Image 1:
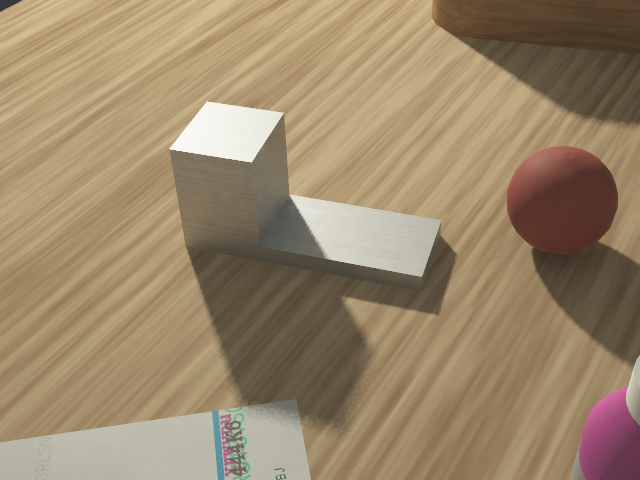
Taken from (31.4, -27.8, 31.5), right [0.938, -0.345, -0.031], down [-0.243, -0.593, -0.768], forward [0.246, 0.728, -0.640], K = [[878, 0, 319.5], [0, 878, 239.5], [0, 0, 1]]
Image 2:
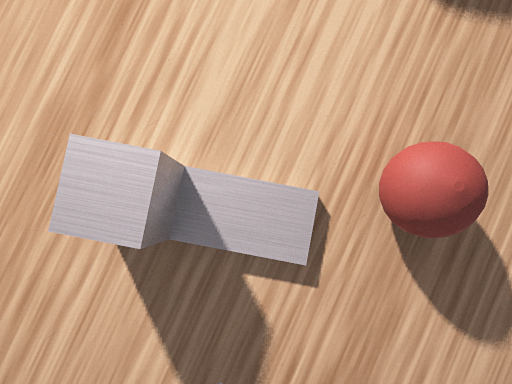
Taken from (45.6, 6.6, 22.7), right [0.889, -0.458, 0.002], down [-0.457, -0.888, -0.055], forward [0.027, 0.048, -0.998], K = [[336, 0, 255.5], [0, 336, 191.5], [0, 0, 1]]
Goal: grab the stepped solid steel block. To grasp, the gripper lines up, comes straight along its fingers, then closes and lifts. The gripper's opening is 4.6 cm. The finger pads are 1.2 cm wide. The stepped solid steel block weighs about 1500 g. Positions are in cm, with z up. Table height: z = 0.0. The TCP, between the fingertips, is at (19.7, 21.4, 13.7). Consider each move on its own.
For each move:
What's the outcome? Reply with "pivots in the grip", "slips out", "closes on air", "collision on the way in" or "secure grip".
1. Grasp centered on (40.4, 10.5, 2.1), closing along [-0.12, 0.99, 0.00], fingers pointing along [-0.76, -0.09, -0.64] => collision on the way in
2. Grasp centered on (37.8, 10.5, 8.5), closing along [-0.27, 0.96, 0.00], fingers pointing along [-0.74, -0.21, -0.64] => closes on air
